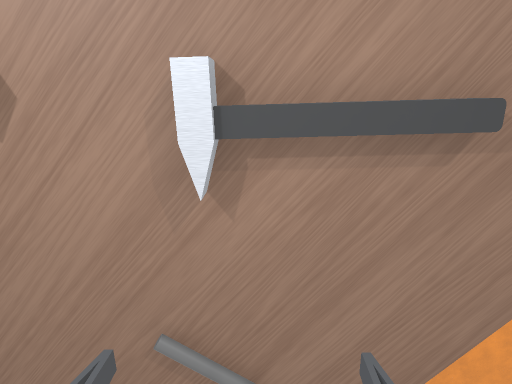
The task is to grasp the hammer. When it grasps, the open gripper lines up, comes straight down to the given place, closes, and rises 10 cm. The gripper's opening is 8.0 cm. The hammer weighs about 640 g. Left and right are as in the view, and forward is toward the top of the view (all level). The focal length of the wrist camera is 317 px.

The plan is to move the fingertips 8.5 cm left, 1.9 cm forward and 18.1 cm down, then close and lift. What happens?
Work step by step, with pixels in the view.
Open fingertips: (109, 173) and (201, 172)
Their height above the table: 1.5 cm
Way in: a finger hits the hammer at (202, 181).
Answer: A finger hits the hammer on the way in.

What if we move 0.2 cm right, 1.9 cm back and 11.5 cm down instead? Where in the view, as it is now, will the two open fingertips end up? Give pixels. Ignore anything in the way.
(196, 249) and (312, 249)

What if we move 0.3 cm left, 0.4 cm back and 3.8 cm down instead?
(148, 300) and (328, 301)

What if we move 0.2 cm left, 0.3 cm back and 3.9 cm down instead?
(151, 294) and (329, 296)

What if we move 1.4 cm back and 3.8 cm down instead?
(157, 318) and (332, 319)

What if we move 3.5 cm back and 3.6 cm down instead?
(159, 359) and (330, 361)

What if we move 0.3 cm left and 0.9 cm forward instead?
(102, 337) and (354, 340)
